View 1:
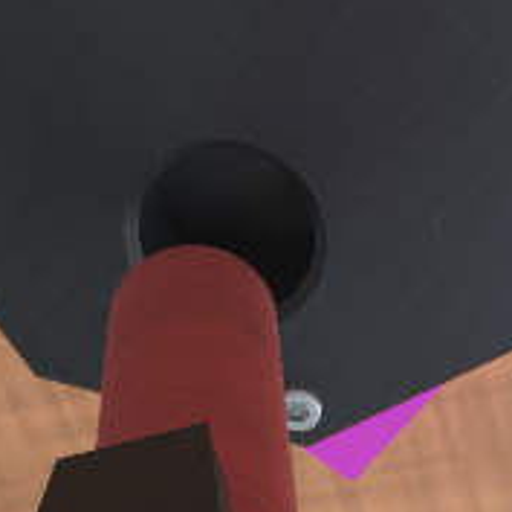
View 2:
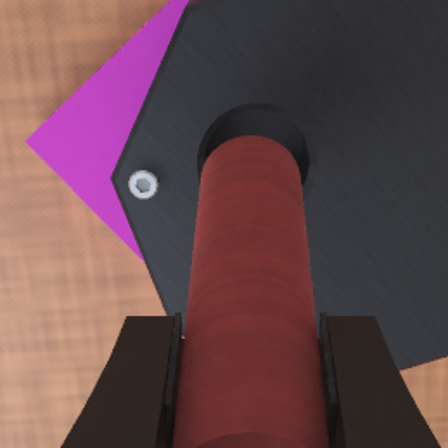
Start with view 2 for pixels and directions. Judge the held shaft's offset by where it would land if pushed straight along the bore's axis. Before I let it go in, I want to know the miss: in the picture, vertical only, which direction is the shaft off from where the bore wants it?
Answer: Up
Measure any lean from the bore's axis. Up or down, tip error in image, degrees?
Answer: Up 11°
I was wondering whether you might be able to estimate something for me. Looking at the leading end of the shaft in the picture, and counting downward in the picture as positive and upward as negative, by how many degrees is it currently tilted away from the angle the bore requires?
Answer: -11°
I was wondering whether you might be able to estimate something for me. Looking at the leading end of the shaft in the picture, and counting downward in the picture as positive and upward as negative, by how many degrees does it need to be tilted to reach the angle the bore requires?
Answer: +11°
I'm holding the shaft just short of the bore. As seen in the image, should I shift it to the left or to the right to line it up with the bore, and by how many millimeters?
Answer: To the right, 1.8 mm
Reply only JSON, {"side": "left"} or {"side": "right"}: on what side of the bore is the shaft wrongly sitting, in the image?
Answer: {"side": "left"}
